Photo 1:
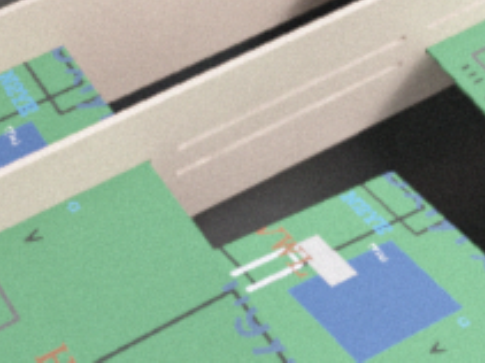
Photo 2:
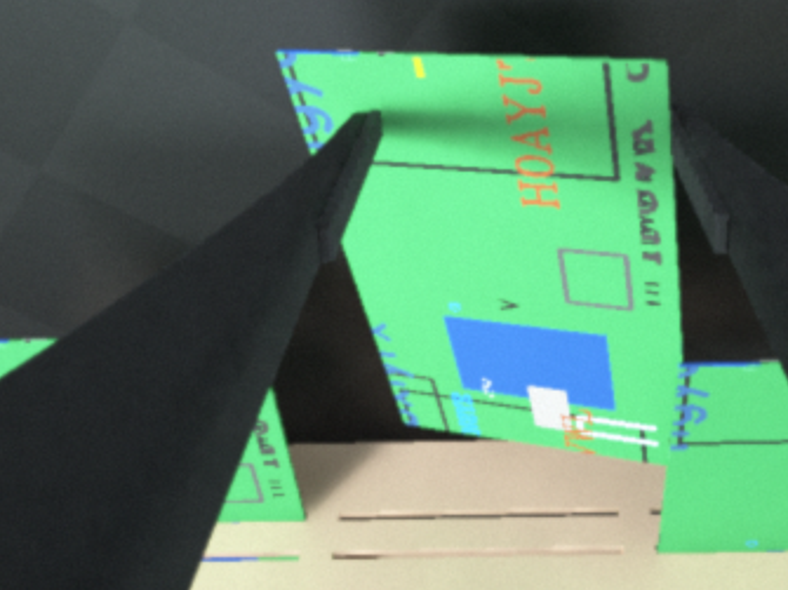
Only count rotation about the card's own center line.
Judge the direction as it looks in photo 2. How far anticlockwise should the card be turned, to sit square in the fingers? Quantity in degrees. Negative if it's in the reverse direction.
16
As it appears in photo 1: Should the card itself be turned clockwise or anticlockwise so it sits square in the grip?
anticlockwise
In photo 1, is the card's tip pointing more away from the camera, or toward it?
away
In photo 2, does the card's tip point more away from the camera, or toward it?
away
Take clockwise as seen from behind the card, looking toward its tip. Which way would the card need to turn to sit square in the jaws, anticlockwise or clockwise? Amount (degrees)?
anticlockwise, 16 degrees
